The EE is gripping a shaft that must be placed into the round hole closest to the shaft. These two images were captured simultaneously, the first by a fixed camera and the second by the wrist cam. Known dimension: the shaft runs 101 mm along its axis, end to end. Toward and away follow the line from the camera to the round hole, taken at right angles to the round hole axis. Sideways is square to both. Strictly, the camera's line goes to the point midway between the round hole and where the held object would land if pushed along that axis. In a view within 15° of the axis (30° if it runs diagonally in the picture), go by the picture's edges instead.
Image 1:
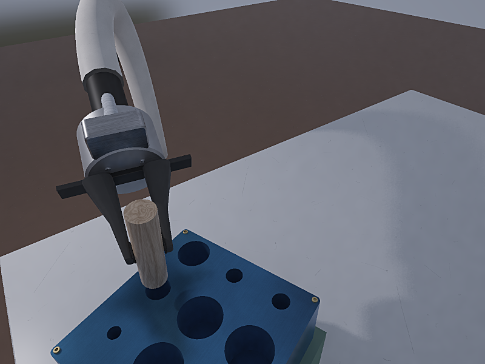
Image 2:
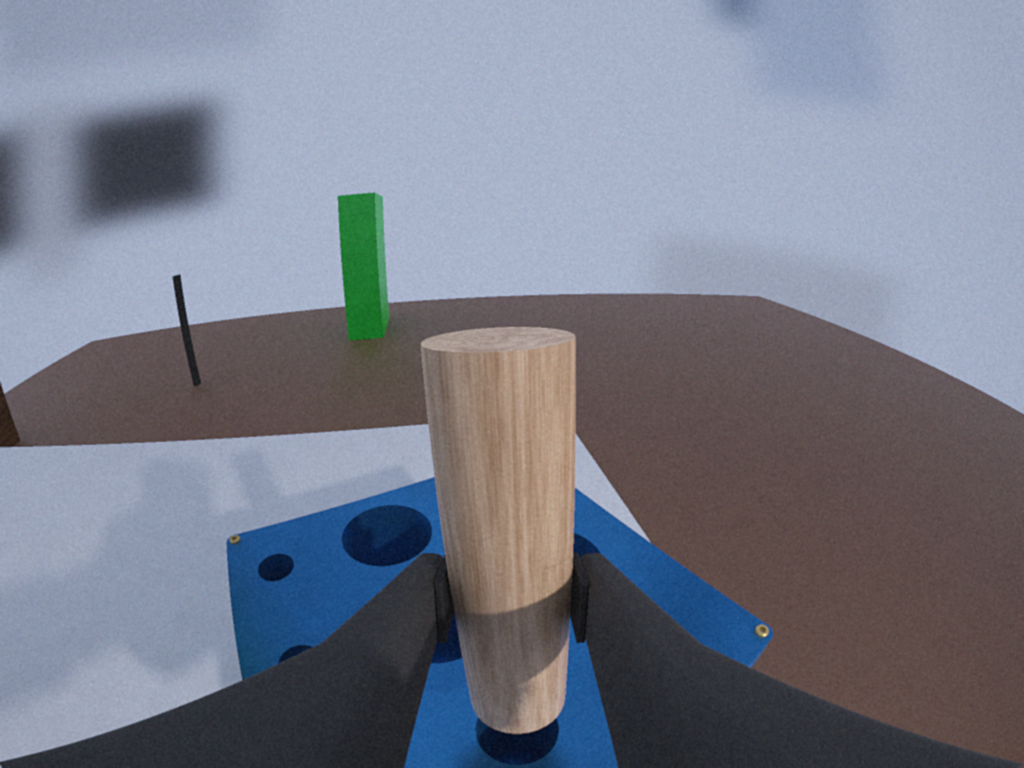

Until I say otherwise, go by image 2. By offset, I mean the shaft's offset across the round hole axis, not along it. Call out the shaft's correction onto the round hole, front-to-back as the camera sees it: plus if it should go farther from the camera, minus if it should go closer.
-2.0 mm

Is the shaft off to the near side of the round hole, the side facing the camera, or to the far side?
far

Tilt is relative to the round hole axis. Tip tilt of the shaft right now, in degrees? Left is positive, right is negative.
-3°

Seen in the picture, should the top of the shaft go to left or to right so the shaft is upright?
right

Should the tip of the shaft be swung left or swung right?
It should be swung left.

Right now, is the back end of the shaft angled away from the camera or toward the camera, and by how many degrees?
Away from the camera, 7 degrees
